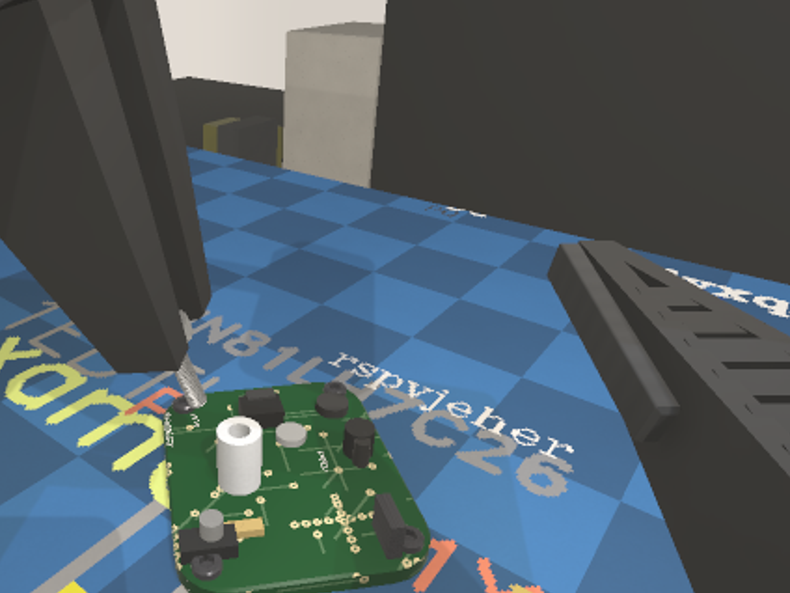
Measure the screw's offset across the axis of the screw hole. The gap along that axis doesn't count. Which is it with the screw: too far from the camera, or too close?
Too far from the camera, 6.6 mm.

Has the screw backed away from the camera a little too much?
Yes

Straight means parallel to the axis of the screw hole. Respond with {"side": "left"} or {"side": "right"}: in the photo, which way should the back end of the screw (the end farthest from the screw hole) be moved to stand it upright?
{"side": "right"}

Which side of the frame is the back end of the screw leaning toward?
Left

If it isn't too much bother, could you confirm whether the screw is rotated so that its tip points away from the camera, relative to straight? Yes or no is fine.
Yes

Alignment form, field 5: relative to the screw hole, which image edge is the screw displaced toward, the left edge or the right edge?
Left edge

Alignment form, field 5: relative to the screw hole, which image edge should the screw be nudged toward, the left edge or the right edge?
Right edge

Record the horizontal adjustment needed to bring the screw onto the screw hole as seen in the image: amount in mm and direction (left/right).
8.1 mm right
